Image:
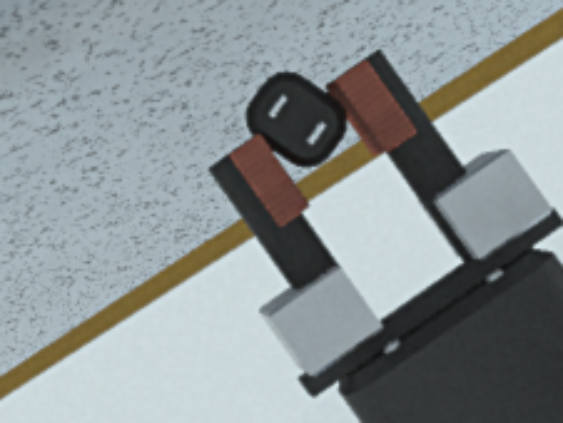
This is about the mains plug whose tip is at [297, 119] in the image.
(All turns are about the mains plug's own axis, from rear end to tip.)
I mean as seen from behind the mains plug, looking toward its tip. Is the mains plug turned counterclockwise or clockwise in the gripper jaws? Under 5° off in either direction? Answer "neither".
clockwise
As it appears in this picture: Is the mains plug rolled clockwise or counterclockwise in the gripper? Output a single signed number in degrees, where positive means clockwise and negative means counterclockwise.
-19
